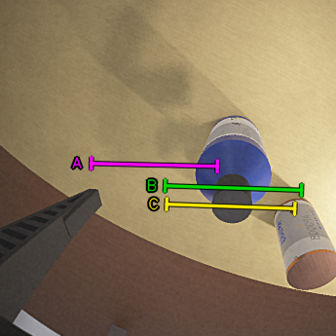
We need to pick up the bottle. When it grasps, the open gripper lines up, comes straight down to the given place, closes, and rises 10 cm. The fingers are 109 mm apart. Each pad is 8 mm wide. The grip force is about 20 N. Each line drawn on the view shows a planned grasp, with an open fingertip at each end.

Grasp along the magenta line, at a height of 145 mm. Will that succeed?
No
